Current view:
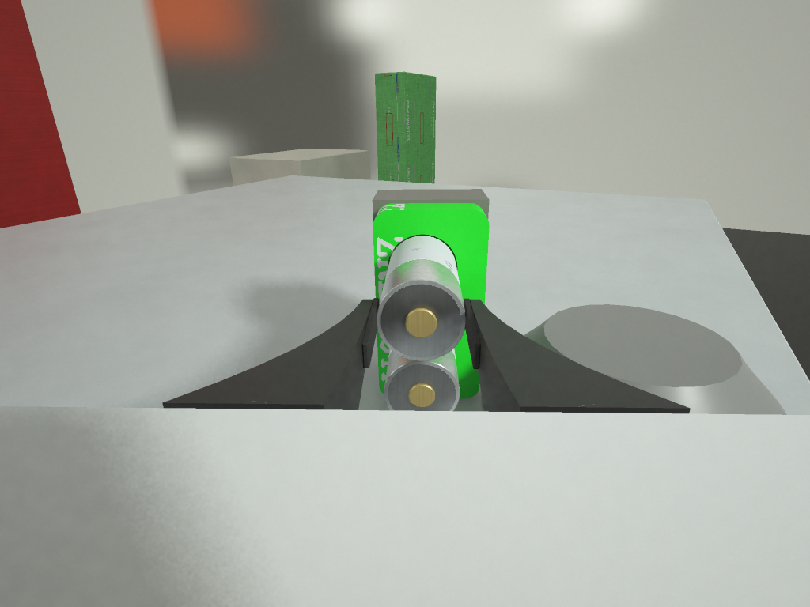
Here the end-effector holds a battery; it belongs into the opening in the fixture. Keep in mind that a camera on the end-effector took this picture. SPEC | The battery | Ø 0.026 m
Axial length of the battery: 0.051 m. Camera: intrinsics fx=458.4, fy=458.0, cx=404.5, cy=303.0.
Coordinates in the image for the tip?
[422, 268]
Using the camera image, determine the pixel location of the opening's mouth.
[422, 268]
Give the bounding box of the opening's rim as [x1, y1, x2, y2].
[387, 234, 457, 300]
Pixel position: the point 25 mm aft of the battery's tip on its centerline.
[421, 291]
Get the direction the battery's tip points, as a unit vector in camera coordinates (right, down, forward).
[0.04, -0.38, 0.92]
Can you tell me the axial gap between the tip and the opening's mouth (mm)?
0.2
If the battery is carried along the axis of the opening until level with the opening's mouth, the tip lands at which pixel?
[422, 268]
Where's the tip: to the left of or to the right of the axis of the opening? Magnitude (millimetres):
0.0 mm
